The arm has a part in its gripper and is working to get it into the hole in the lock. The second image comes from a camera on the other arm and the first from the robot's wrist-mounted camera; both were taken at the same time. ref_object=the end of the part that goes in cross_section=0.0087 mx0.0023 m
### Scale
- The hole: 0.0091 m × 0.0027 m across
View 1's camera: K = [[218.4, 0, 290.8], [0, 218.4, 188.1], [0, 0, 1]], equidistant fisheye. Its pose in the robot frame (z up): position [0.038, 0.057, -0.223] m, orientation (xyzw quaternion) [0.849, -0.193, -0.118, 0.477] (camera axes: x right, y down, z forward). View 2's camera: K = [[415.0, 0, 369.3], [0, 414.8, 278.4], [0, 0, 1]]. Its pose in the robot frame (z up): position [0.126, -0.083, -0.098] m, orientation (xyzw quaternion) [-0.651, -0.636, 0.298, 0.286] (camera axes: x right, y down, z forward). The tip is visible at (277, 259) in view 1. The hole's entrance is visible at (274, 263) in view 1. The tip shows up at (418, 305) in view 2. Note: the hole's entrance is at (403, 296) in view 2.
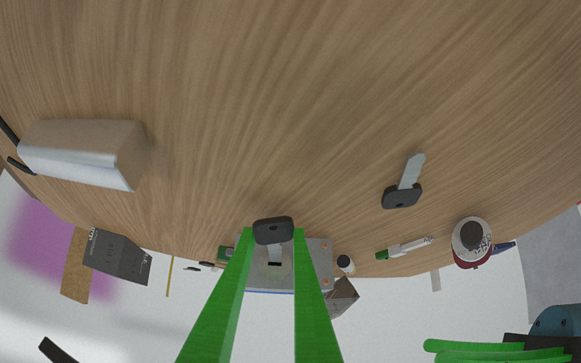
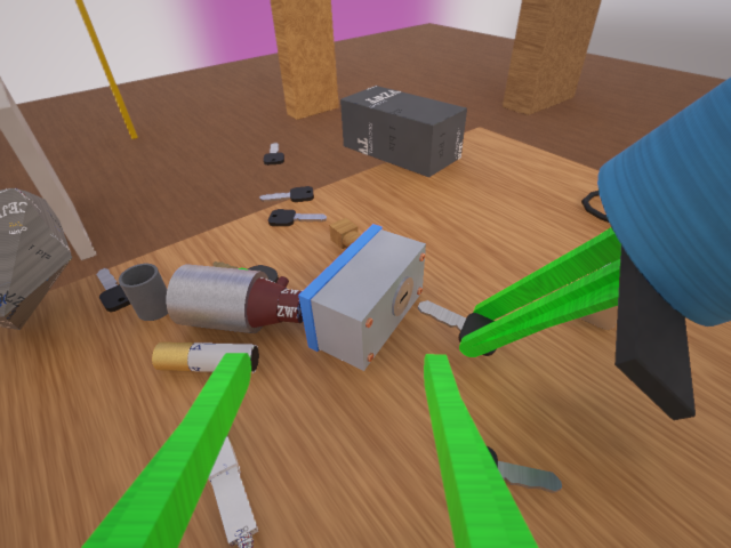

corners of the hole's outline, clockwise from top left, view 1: (268, 261), (281, 262), (281, 266), (267, 265)
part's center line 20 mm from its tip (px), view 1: (275, 245)
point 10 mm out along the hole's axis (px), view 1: (275, 260)
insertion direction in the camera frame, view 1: [-0.10, 0.51, 0.85]
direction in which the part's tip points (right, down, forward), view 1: [-0.01, 0.67, 0.74]
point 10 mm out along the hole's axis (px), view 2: (420, 303)
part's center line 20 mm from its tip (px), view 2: (454, 321)
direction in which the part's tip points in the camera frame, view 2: [-0.89, -0.41, 0.20]
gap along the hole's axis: 9 mm
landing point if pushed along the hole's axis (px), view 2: (402, 299)
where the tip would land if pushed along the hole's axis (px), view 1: (276, 262)
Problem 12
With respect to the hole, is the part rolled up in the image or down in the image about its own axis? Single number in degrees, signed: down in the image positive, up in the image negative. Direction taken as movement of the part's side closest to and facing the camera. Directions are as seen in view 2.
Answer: 11
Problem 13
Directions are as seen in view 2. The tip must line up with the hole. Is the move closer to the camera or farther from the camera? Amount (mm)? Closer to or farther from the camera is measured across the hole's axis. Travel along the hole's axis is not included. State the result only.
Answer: 0 mm
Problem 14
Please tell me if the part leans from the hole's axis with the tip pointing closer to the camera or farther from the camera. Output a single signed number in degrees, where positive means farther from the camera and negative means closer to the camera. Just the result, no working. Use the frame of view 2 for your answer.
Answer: -12
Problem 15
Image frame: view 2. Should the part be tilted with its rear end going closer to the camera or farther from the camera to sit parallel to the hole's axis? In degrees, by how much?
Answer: 12° closer
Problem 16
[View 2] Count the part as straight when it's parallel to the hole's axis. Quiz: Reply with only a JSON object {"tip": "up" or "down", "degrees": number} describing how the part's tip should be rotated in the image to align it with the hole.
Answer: {"tip": "down", "degrees": 4}
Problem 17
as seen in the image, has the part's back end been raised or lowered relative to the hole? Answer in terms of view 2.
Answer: it's been lowered.
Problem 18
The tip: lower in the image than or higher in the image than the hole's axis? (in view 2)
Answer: lower
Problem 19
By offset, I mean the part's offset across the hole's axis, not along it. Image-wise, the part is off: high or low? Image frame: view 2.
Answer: Low
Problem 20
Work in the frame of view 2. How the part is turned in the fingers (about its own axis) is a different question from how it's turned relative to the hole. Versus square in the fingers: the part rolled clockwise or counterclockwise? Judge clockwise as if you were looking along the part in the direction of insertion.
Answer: counterclockwise
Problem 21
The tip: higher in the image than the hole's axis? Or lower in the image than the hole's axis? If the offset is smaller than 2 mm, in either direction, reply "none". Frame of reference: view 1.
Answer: none
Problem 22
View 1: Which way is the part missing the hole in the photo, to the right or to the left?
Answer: It's missing it to the right.
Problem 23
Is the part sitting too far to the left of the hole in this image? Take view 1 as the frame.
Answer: No
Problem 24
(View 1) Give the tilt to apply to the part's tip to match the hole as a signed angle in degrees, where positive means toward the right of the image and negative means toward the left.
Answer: -5°
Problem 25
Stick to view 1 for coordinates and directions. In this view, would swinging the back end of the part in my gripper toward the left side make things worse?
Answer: Yes
